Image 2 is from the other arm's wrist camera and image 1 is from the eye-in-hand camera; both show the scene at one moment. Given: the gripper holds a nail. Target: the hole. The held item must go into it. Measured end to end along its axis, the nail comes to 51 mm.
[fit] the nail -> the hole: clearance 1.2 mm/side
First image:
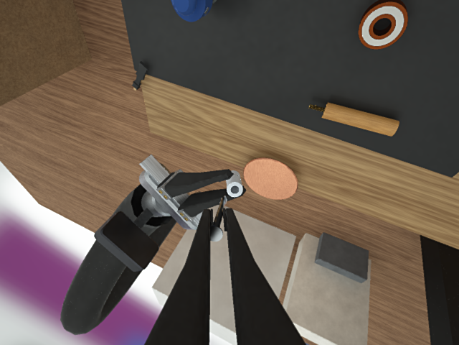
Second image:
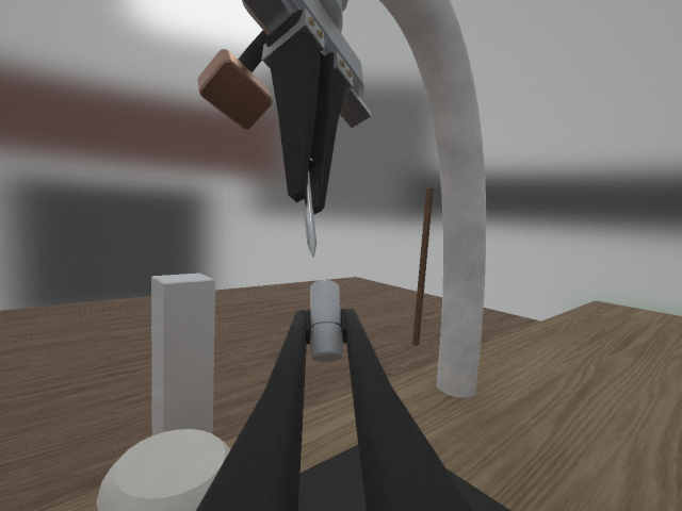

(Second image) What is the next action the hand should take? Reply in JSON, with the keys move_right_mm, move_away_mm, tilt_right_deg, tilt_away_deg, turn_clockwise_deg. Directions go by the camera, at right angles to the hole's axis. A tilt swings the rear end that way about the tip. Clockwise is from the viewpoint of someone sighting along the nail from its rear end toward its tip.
{"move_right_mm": 4.5, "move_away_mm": 6.3, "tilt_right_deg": 4, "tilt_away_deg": 6, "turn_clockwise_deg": 0}
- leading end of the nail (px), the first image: [224, 196]
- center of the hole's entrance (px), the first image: [234, 189]
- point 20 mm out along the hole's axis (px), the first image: [236, 200]
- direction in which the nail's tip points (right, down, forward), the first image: [0.12, -0.32, 0.94]
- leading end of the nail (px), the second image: [313, 257]
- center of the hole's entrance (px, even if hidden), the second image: [324, 286]
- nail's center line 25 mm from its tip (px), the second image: [308, 208]
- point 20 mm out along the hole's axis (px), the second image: [323, 247]
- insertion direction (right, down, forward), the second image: [0.04, 0.87, -0.50]
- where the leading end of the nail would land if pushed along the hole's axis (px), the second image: [313, 280]
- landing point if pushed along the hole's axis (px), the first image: [224, 190]
